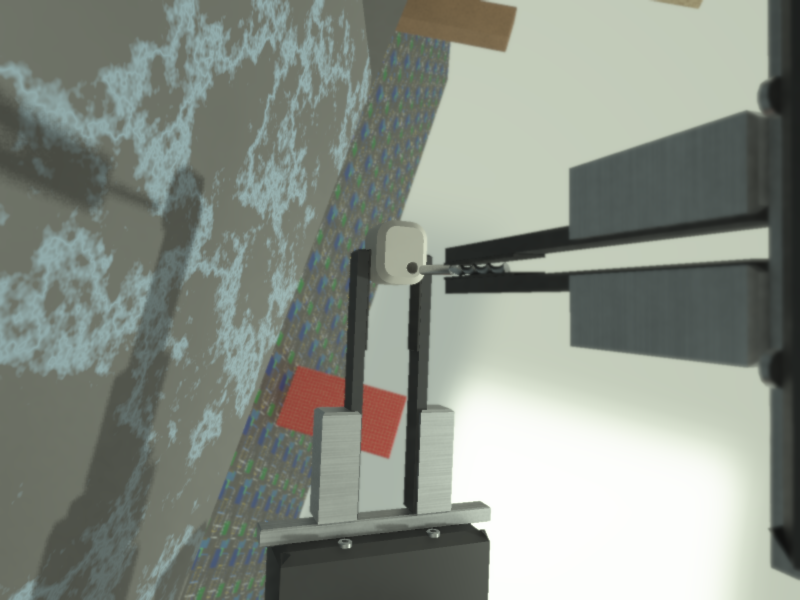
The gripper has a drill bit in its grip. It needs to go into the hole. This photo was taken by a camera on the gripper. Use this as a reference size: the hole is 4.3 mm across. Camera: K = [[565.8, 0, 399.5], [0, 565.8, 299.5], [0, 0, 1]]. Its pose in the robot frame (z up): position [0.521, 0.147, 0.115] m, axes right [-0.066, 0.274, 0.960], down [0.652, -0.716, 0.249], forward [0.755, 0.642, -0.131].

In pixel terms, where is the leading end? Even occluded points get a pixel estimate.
(423, 270)

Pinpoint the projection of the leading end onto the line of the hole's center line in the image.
(420, 266)

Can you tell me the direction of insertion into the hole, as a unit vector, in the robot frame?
[0.72, 0.49, -0.48]

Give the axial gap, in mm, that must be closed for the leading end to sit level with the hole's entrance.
7 mm

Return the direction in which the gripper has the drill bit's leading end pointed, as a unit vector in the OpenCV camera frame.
[-0.33, -0.04, 0.94]

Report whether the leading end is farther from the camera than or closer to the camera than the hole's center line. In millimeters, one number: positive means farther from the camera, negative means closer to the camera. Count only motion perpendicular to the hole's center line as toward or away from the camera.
1

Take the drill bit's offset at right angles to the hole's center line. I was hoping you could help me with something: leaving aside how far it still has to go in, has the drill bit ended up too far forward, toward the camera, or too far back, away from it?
back

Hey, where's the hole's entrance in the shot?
(412, 267)

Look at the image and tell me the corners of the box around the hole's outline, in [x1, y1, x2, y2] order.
[406, 261, 417, 273]

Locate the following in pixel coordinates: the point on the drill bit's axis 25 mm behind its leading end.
(452, 269)

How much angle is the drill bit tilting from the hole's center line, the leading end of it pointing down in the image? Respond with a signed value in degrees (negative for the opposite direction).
-2

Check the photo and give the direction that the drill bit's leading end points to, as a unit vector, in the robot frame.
[0.71, 0.55, -0.45]

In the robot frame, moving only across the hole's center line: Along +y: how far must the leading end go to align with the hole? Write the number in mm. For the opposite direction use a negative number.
0

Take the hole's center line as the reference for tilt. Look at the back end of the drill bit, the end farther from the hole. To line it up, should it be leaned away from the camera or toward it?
Away

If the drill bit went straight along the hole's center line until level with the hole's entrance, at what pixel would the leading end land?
(414, 271)

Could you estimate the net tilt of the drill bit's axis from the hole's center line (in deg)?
4
